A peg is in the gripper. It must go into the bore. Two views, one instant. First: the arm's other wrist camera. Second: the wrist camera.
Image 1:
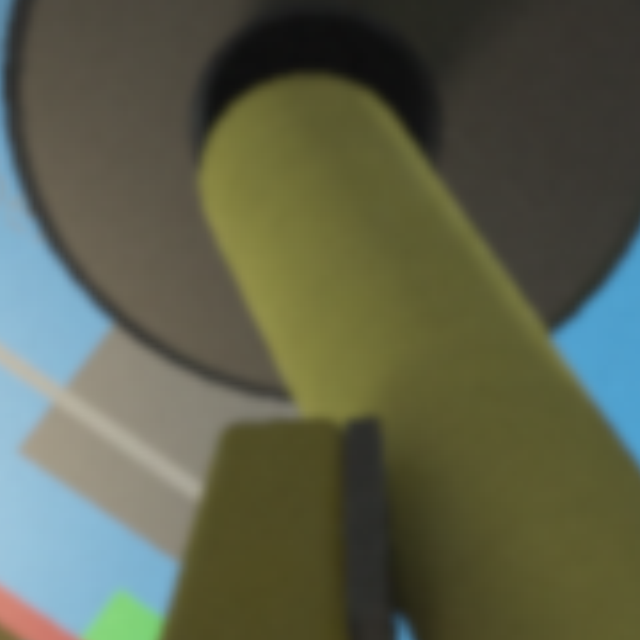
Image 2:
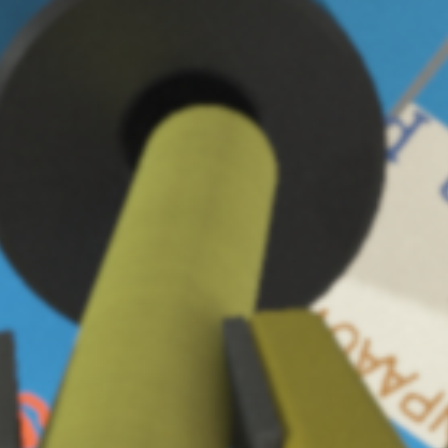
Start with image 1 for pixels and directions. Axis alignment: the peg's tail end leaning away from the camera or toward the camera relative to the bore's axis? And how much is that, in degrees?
Toward, 1°
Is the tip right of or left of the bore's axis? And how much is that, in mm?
Left, 1 mm
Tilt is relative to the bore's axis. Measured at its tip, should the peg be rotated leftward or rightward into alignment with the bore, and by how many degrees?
Rightward, 10°
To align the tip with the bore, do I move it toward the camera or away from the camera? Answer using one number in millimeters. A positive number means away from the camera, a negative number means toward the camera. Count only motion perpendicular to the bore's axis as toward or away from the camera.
0
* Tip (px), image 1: (305, 178)
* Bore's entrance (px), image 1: (316, 125)
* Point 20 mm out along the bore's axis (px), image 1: (314, 230)
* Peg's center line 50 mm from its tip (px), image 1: (502, 509)
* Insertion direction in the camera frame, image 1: [0.08, -0.18, 0.98]
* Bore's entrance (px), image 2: (193, 143)
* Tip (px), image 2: (209, 170)
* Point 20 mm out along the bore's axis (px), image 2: (214, 207)
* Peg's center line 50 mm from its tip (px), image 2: (153, 377)
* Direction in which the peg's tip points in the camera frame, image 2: [0.26, -0.18, 0.95]
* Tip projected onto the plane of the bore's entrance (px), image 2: (199, 140)
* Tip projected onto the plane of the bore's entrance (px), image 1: (307, 129)
